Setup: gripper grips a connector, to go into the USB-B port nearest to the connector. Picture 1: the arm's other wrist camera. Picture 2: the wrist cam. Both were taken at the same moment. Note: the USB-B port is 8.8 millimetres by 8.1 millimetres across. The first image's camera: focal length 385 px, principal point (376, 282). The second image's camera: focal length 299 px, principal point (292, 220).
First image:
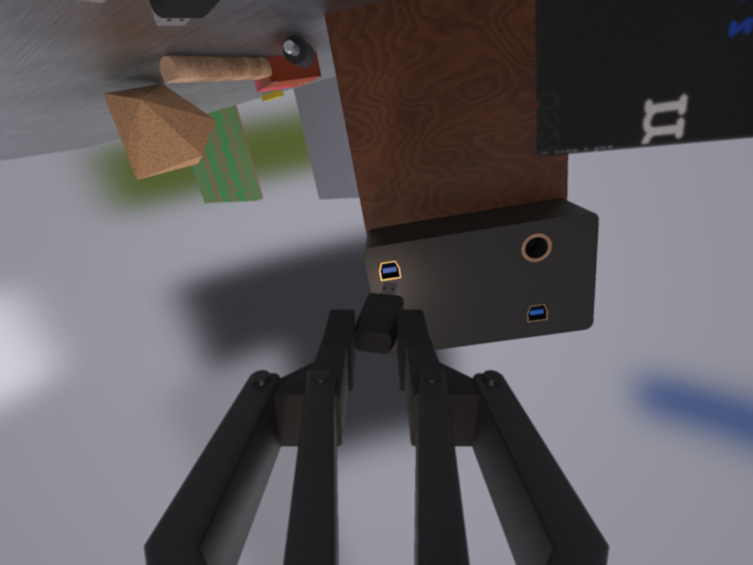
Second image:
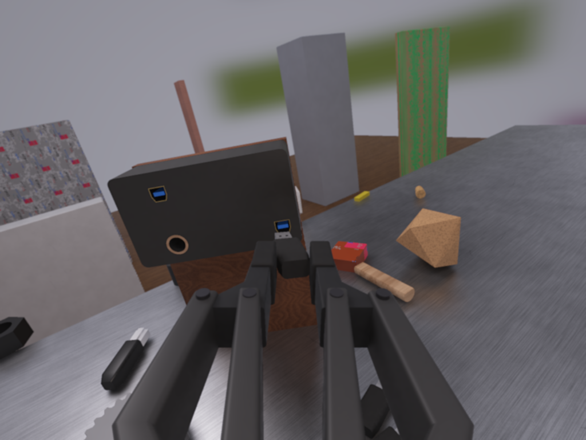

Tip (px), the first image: (390, 289)
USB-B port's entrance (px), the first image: (389, 270)
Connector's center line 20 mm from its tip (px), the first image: (381, 315)
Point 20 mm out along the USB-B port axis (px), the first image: (390, 288)
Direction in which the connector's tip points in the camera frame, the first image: [0.20, -0.47, 0.86]
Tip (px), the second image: (282, 238)
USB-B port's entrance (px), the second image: (282, 226)
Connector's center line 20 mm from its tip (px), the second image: (288, 253)
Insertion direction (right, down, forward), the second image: [-0.02, -0.40, 0.92]
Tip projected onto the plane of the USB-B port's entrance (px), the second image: (282, 224)
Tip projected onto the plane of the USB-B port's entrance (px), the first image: (390, 273)
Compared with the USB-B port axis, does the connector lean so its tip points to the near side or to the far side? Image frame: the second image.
Far side
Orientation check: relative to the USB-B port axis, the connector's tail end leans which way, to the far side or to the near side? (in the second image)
Near side
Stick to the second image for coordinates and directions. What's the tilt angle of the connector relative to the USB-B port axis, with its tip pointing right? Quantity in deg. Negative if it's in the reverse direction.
-10
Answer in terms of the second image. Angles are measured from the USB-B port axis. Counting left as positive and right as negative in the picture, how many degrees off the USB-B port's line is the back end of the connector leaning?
-10°
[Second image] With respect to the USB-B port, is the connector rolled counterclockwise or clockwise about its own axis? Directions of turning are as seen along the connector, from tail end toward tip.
Clockwise
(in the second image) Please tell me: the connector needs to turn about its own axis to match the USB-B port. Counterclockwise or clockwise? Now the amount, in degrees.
Counterclockwise, 10 degrees
